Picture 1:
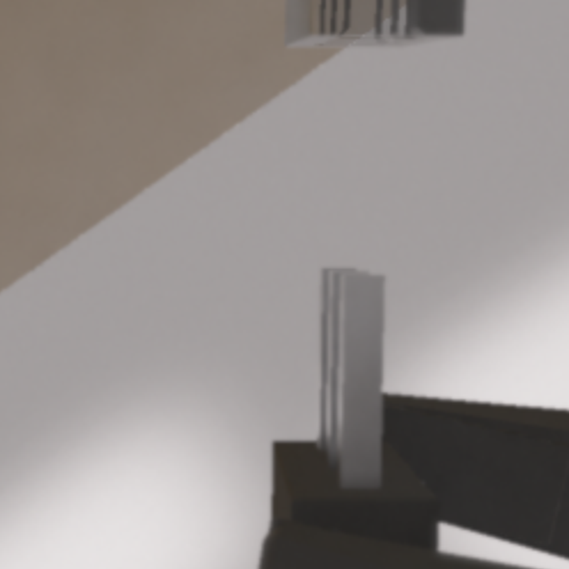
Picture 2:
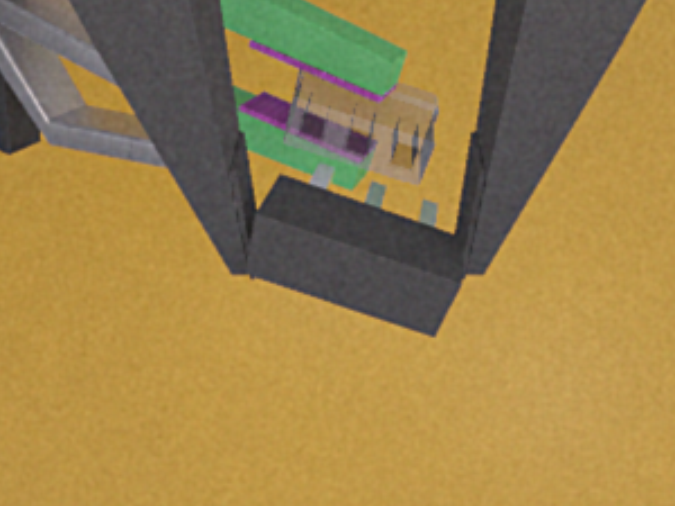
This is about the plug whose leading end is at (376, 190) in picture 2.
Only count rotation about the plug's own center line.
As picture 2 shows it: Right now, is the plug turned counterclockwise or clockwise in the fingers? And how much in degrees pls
16 degrees clockwise
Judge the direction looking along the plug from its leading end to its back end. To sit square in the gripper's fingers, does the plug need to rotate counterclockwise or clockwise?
Clockwise
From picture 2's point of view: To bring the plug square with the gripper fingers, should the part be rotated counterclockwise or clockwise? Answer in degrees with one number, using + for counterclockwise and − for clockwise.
16
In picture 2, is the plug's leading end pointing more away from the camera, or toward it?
Away
